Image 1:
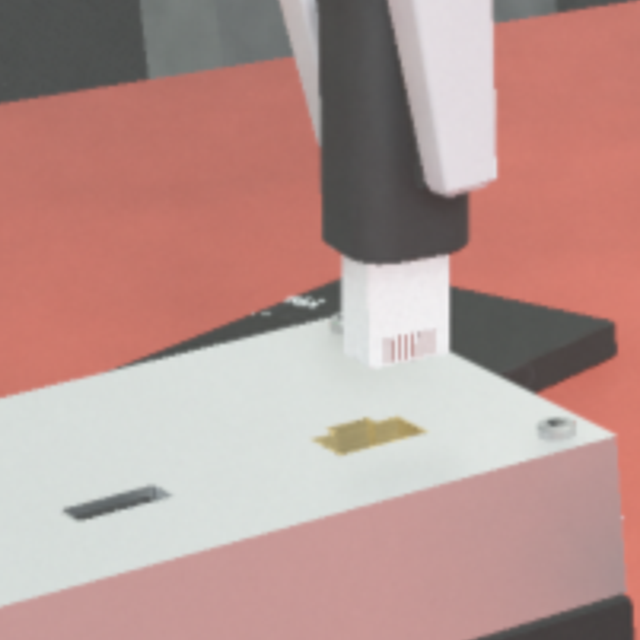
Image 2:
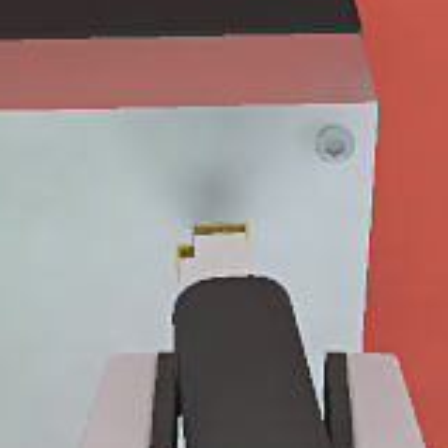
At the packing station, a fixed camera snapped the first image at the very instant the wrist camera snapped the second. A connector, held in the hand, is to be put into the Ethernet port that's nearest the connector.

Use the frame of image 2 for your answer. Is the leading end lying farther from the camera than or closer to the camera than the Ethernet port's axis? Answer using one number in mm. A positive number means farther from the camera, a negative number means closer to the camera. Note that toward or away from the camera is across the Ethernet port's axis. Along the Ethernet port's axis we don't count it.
-5
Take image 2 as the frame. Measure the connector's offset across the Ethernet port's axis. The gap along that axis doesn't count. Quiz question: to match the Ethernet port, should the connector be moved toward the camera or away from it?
Away from it
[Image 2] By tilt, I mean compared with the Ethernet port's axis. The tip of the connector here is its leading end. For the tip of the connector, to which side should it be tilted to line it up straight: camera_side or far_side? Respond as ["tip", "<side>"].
["tip", "camera_side"]
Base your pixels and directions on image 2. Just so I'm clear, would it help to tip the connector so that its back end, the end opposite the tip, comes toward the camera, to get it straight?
No
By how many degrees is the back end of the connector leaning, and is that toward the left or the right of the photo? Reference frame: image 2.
4.1°, toward the right.
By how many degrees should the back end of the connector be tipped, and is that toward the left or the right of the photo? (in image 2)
4.1°, toward the left.
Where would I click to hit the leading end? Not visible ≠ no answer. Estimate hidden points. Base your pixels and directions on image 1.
(396, 354)
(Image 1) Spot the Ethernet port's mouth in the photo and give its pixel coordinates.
(369, 435)
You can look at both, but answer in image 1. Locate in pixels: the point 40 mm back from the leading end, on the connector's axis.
(394, 51)
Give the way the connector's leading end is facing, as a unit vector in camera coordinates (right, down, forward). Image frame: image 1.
[-0.07, 0.90, 0.43]
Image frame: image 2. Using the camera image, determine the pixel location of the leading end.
(220, 271)
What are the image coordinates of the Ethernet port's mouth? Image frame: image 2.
(220, 262)
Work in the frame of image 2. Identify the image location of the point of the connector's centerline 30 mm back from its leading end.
(246, 404)
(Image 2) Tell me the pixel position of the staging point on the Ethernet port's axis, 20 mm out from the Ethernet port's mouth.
(225, 347)
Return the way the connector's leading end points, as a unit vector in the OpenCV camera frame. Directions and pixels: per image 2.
[-0.12, -0.60, 0.79]
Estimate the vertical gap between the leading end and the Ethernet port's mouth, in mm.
10 mm
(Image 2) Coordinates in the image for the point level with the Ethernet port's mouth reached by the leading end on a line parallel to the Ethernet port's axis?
(218, 232)
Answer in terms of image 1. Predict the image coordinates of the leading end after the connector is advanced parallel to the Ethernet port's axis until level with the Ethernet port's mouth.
(403, 426)
